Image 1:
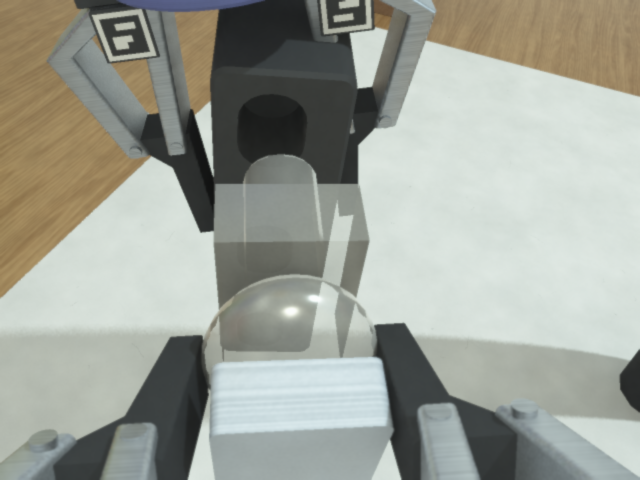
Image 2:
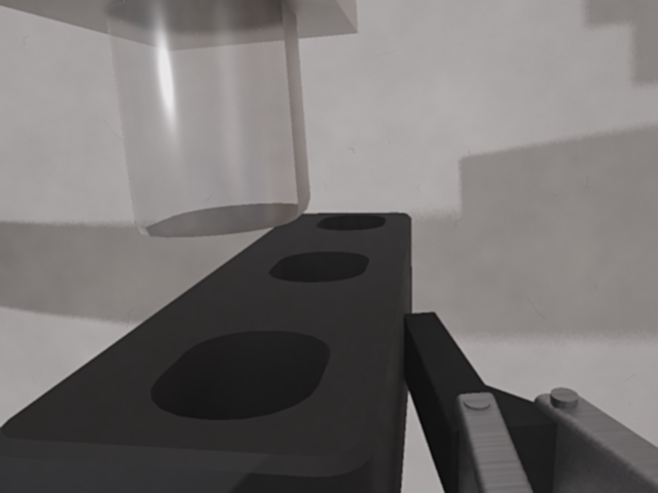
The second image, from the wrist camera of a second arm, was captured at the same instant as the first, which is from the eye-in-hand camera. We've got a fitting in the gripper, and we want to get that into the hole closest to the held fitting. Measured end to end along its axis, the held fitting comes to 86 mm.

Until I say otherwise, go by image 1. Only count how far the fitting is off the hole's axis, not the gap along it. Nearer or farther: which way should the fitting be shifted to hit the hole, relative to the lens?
Nearer

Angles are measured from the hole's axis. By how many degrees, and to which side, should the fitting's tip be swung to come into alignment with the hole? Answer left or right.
2 degrees, right

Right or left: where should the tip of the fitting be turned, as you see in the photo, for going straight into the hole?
right

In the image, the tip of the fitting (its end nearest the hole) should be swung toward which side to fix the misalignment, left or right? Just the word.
right

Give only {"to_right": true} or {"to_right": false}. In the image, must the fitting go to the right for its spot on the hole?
{"to_right": false}

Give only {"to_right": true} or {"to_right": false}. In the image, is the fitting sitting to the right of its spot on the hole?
{"to_right": true}

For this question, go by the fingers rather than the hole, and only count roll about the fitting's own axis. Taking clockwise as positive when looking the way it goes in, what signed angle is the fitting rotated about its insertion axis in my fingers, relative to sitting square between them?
5°

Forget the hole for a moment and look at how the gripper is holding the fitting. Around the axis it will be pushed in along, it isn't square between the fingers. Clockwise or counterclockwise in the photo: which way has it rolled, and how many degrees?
clockwise, 5 degrees
